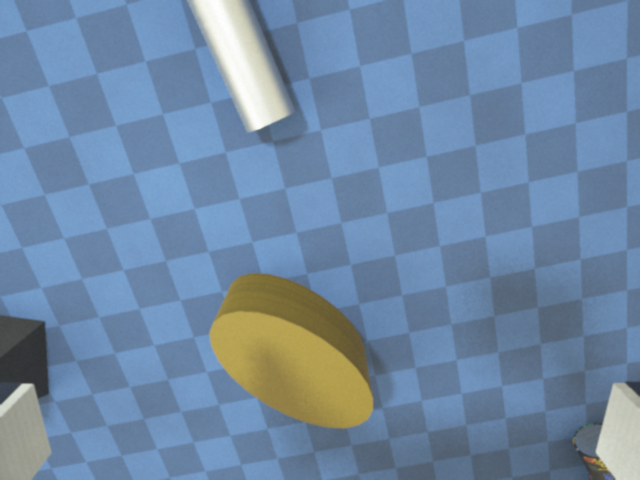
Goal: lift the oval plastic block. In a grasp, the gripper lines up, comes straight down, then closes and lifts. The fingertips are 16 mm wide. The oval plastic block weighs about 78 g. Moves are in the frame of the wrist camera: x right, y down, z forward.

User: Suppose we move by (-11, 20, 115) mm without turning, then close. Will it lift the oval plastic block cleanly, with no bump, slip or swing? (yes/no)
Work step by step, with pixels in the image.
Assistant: Open fingertips: (182, 357) and (410, 356)
Their height above the table: 19 mm
Way in: clear.
The fingers overlap it by 18 mm from their tips.
Width at the pads: 58 mm
Once gripped, the pads press on it about 10° from head-on.
Weight: about 78 g
Center of mass: (296, 347), 5 mm horizontally from the middle of where it's gripped
The pads can hold that.
Answer: yes
